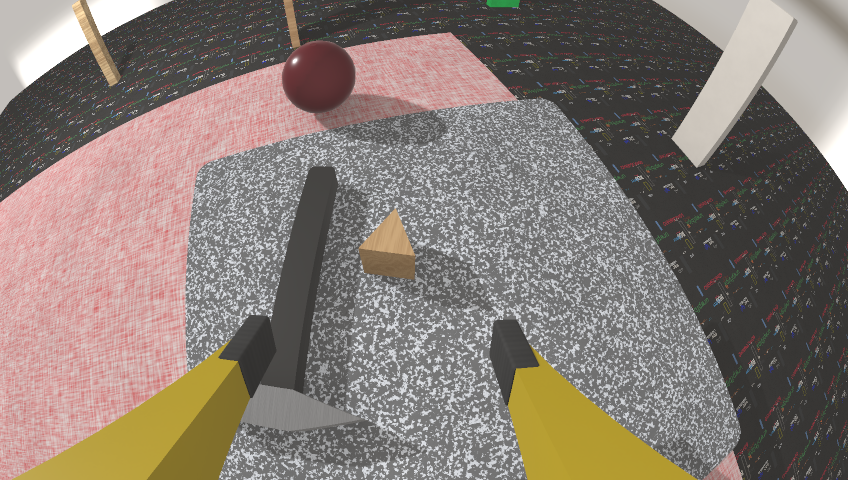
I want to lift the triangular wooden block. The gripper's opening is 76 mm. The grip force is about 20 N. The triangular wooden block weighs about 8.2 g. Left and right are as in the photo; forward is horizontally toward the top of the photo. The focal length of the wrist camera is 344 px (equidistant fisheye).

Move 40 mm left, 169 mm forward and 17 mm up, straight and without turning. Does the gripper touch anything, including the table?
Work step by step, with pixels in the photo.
Path of the gripper's tip: (379, 339) to (335, 43)
Height above the table: 76 mm to 93 mm
Nothing is in the way.
Answer: No
